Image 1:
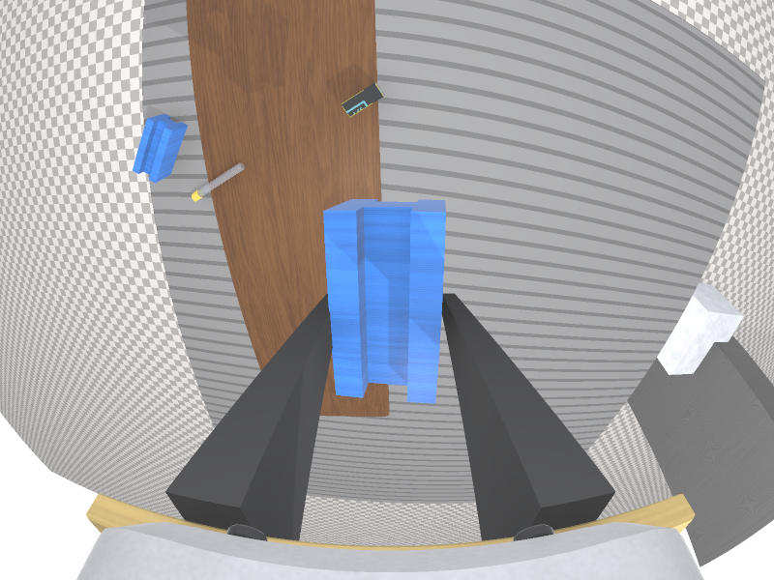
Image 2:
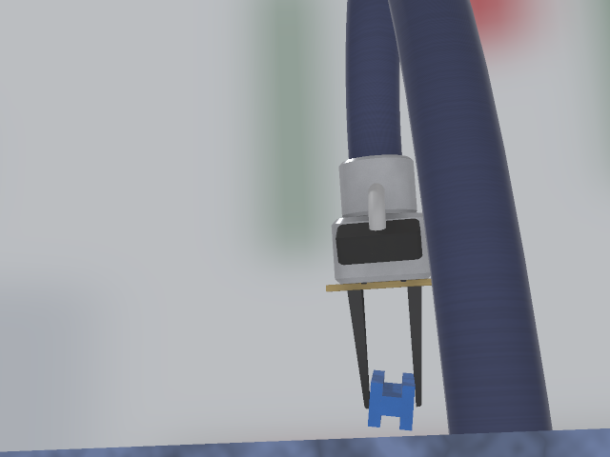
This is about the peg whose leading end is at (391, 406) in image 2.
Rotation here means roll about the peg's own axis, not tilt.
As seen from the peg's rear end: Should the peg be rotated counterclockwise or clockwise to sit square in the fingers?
Clockwise
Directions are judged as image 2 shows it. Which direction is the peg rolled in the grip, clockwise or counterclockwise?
Clockwise
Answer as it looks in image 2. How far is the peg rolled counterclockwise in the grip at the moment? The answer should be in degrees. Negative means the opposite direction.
-8
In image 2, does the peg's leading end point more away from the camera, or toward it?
Toward
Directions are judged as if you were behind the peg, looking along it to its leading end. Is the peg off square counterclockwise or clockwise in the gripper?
Counterclockwise
